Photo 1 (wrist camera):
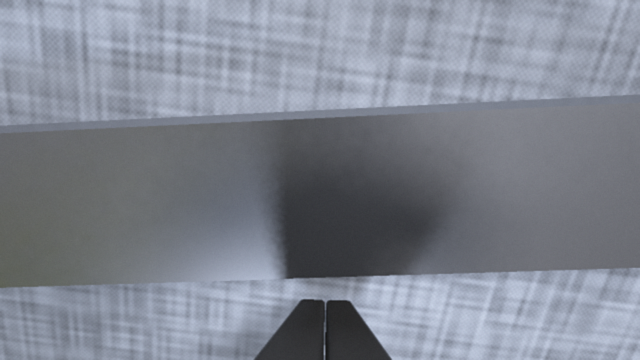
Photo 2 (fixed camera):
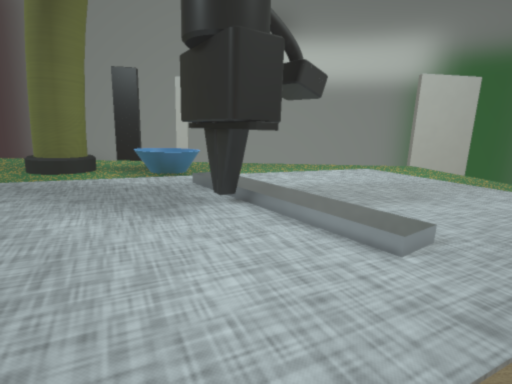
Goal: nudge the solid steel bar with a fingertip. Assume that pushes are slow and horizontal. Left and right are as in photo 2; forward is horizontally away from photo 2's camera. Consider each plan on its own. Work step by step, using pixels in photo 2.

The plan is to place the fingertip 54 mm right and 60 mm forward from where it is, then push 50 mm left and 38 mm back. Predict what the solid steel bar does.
Center of mass: (274, 196)
Path: (277, 184) to (230, 189)
Looking along the push, its line passes 43 mm right of the center of mass.
Pushing on the right turns it counterclockwise.
Answer: It slides, and turns counterclockwise by about 20° (seen from above).

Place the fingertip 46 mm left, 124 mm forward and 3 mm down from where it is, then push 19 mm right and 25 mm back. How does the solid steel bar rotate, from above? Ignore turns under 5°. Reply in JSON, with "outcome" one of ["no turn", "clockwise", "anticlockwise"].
Center of mass: (274, 196)
Path: (199, 175) to (211, 178)
The line of the push goes through the center of mass.
That leaves almost no lever to turn it.
Answer: {"outcome": "no turn"}

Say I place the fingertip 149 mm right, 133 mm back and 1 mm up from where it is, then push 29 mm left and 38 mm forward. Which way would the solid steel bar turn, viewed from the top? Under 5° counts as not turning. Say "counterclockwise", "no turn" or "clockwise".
Center of mass: (274, 196)
Path: (493, 257) to (400, 230)
The line of the push goes through the center of mass.
That leaves almost no lever to turn it.
Answer: no turn

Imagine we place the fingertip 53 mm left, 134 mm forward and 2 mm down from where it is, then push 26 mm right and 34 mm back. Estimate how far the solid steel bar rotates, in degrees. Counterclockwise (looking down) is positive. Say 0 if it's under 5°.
Center of mass: (274, 196)
Path: (196, 174) to (211, 178)
Looking along the push, its line passes 1 mm left of the center of mass.
That leaves almost no lever to turn it.
Answer: 0

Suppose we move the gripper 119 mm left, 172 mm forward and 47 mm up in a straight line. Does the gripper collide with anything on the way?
Path of the gripper's tip: (224, 193) to (156, 135)
Height above the table: 8 mm to 54 mm
Nothing is in the way.
Answer: No.
